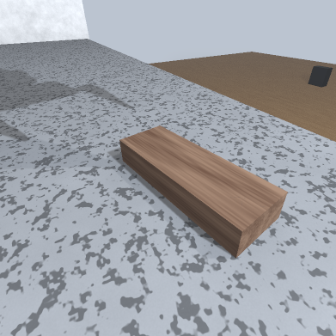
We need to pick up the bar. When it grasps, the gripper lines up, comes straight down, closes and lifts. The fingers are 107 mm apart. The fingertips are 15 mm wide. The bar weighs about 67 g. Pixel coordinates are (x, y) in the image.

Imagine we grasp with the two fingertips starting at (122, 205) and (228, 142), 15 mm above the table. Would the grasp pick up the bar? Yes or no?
Yes
